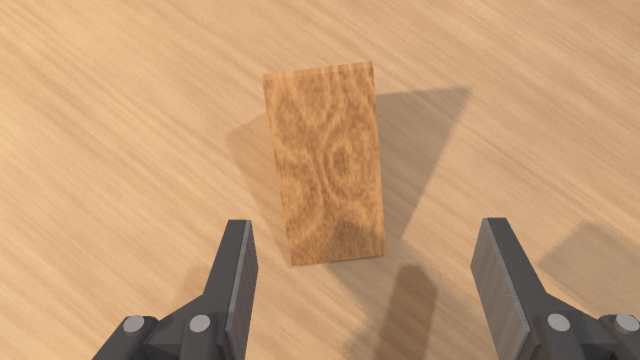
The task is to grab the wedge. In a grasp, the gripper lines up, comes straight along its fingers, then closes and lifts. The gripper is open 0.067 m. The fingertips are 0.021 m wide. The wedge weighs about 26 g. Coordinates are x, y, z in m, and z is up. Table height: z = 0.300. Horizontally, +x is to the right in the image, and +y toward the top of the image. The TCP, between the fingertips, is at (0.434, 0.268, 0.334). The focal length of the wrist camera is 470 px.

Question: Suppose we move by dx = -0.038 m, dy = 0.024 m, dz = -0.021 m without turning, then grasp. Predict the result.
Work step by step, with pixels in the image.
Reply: Open fingertips: (161, 176) and (348, 174)
Their height above the table: 0.013 m
Way in: a finger hits the wedge at (349, 212).
Answer: A finger hits the wedge on the way in.

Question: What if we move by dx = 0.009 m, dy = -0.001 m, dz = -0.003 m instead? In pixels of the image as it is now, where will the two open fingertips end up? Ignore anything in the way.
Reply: (285, 248) and (502, 247)

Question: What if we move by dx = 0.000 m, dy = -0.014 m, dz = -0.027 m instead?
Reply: (266, 281) and (454, 280)

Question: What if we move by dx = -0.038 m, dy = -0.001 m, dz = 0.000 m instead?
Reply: (132, 248) and (350, 247)

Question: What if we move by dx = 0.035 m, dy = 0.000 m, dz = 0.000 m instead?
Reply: (369, 244) and (592, 243)
